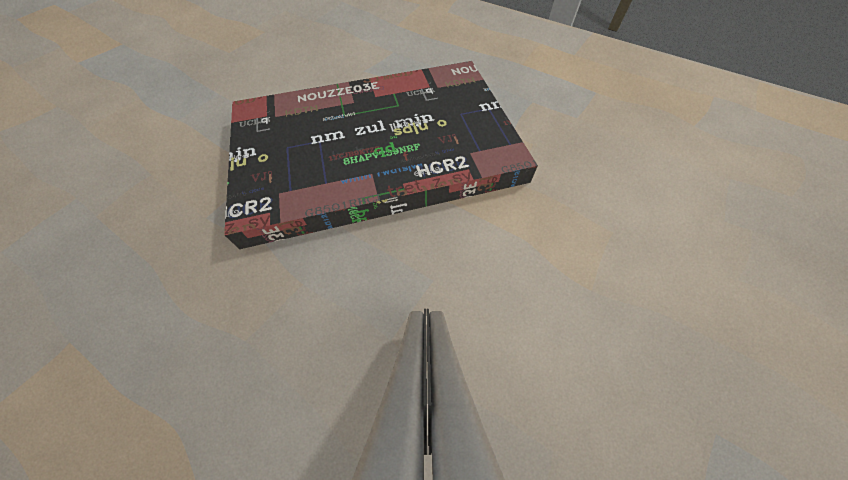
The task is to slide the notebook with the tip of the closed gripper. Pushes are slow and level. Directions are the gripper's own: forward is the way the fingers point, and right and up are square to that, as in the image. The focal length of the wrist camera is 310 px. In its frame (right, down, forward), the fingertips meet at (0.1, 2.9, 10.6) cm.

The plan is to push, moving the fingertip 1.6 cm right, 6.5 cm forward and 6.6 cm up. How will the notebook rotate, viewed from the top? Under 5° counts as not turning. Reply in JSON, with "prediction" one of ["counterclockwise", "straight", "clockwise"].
{"prediction": "counterclockwise"}

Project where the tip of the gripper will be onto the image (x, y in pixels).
(457, 137)

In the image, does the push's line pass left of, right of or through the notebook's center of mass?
Right of it
